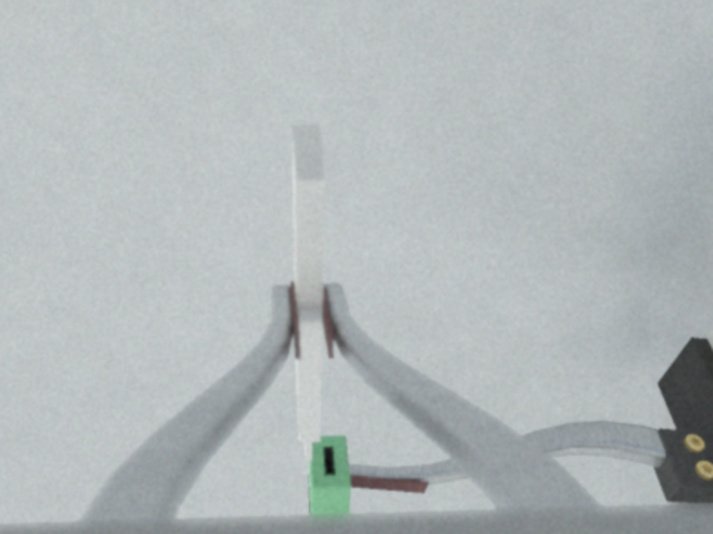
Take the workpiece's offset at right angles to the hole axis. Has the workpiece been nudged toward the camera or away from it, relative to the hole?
Toward it

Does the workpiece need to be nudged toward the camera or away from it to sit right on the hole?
Away from it

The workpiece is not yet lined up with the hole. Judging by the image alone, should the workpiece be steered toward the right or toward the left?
Toward the right

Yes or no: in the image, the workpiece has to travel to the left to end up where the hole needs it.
No
